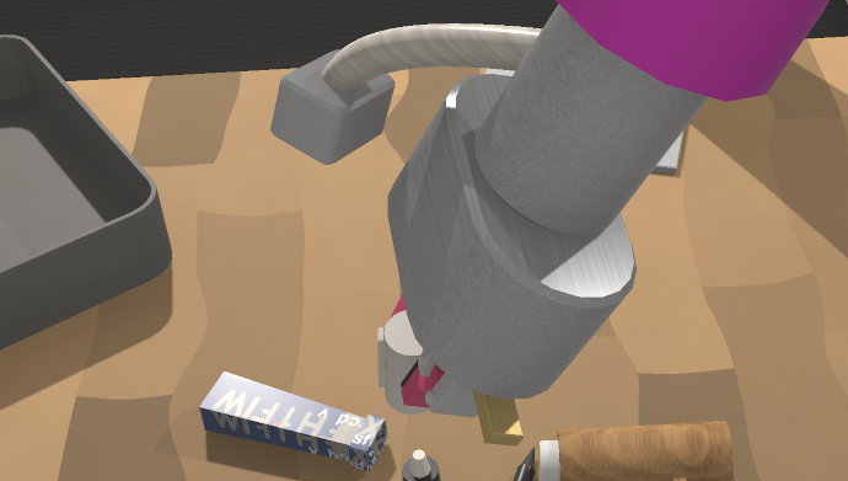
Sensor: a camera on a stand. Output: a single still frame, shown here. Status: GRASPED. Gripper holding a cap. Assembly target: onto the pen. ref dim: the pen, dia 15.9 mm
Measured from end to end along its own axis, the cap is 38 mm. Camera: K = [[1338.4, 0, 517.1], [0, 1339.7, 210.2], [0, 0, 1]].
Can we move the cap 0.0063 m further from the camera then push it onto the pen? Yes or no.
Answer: No. That move goes the wrong way. Swing the cap's upper end 4 degrees to the left and 9 degrees further from the camera, pivoting on its leading end. Move the cap 0.0063 m nearer to the camera. Then push it straight on.
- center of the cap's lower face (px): [411, 392]
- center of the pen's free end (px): [418, 454]
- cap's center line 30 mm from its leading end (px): [412, 346]
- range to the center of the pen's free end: 52.8 cm
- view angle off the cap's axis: 34 degrees
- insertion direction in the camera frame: [0.02, 0.76, 0.65]
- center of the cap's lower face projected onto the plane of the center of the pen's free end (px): [416, 442]
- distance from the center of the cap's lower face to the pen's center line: 0.0063 m
